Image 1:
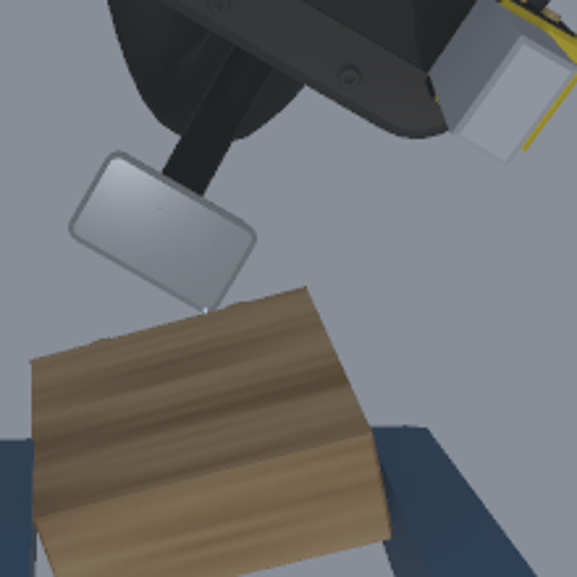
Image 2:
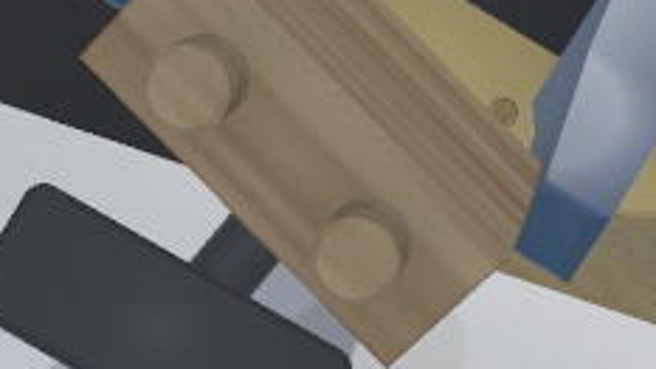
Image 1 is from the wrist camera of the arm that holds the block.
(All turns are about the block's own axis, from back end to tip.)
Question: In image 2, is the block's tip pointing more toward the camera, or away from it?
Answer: Toward
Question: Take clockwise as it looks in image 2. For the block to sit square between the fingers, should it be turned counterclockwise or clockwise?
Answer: Counterclockwise
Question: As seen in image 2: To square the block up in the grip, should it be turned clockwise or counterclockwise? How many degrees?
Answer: Counterclockwise, 14°
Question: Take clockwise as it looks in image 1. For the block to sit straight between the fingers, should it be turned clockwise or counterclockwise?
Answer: Clockwise
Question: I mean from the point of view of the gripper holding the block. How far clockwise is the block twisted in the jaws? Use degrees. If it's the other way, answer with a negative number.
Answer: -14
